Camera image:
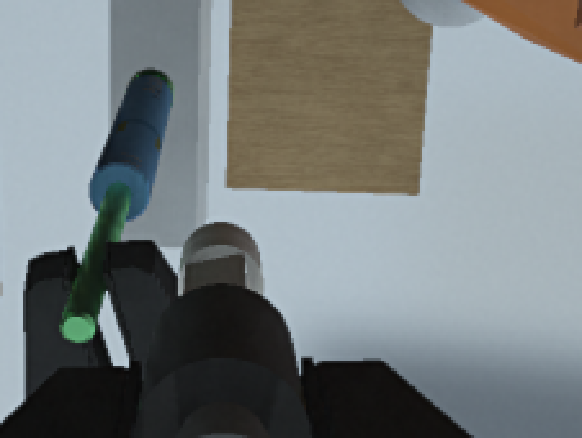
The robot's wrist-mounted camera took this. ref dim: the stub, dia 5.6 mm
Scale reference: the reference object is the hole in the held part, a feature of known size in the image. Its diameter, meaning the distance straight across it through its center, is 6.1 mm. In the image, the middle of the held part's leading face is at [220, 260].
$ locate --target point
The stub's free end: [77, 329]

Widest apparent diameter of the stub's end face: 27 px
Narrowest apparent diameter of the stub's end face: 24 px
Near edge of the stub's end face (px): [78, 317]
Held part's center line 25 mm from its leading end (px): [221, 309]
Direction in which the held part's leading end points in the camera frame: [-0.01, -0.33, 0.94]
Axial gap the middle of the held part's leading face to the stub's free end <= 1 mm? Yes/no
Yes
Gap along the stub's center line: 1 mm
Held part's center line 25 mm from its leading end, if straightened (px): [217, 333]
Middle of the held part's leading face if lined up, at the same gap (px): [76, 331]
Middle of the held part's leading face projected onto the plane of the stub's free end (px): [220, 257]
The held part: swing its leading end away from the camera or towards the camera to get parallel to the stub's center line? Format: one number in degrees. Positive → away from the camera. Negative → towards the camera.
-8
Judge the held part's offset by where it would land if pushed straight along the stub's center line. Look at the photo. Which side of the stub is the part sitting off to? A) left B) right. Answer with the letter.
B
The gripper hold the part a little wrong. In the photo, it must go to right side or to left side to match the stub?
Left side
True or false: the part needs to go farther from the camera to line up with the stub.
True
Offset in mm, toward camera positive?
16 mm
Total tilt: 8 degrees
